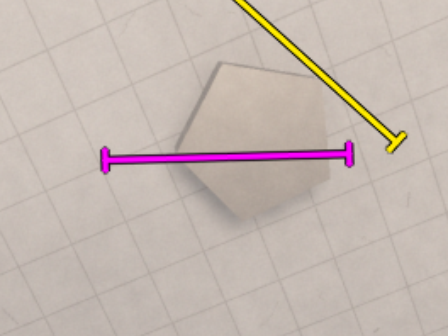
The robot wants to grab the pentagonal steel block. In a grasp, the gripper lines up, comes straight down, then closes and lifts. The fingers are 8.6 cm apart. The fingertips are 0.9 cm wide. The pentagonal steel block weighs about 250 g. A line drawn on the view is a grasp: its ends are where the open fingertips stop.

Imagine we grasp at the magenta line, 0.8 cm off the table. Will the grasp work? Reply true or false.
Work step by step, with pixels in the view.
Open fingertips: [105, 160] and [349, 153]
Way in: clear.
The fingers overlap it by 0.9 cm from their tips.
Width at the pads: 5.0 cm
Once gripped, the pads press on it about 20° from head-on.
Weight: about 250 g
Center of mass: [255, 137], 0.7 cm horizontally from the middle of where it's gripped
The pads can hold that.
Answer: true
